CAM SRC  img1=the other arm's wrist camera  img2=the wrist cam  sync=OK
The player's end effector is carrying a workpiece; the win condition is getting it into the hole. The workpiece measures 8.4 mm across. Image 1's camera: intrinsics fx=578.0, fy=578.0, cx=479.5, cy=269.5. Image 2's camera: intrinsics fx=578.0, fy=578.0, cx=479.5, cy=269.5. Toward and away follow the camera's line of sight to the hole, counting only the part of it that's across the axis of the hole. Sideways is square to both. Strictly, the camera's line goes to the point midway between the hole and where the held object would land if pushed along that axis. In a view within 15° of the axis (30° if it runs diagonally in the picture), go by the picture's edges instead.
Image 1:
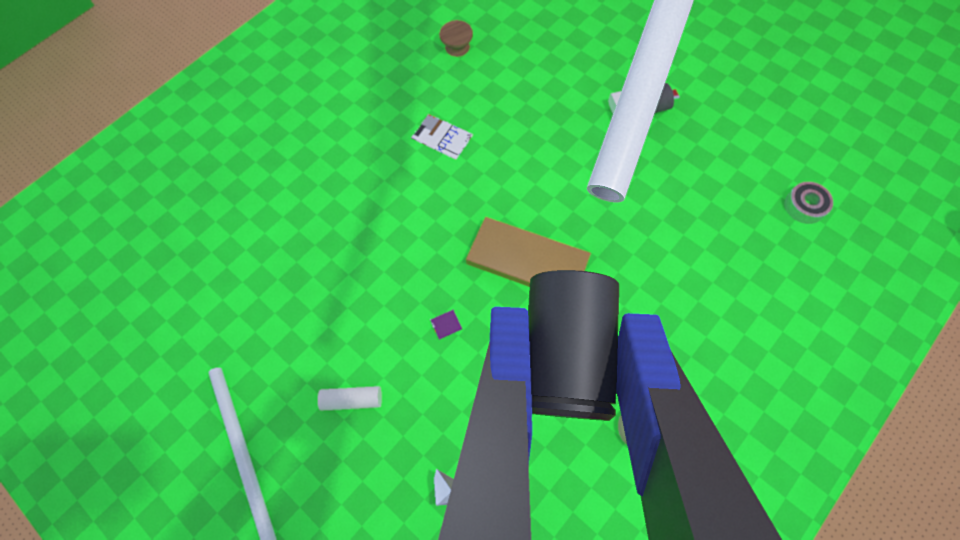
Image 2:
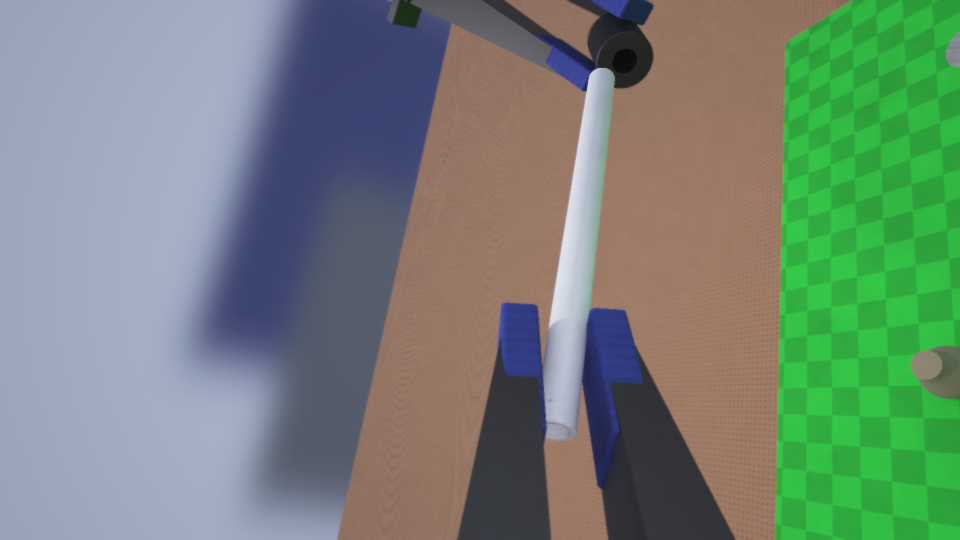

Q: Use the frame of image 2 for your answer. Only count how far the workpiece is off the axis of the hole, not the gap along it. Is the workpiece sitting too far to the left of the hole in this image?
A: Yes
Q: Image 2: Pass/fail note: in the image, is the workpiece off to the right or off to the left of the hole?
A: Off to the left
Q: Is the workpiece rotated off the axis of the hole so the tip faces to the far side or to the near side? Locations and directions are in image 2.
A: near side
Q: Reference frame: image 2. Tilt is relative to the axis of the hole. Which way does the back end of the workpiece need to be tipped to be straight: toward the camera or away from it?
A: The back end needs to be tipped toward the camera.
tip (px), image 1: x=605, y=193
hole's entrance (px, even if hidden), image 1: x=574, y=281
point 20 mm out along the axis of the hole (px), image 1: x=578, y=197
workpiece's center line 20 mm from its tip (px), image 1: x=634, y=112
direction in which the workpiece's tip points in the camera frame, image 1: [-0.35, 0.92, -0.16]
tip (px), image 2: x=601, y=79
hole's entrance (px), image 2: x=624, y=61
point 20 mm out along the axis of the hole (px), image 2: x=634, y=80
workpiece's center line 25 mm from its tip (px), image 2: x=595, y=124
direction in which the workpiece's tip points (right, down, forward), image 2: [0.21, -0.75, 0.63]
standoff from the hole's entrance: 17.7 mm
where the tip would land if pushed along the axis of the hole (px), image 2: x=595, y=62
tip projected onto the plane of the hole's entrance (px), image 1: x=602, y=272
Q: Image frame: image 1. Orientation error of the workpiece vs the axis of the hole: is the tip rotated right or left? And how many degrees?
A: left, 16°
